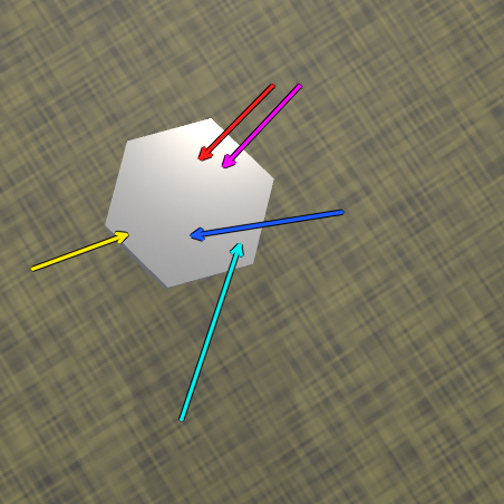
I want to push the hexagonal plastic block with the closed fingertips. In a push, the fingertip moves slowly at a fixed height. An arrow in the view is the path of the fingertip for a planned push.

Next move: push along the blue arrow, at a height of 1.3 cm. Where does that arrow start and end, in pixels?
From (341, 212) to (192, 235)

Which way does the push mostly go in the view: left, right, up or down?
left

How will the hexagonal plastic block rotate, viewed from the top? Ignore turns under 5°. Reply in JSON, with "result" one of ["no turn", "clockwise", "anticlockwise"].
{"result": "clockwise"}
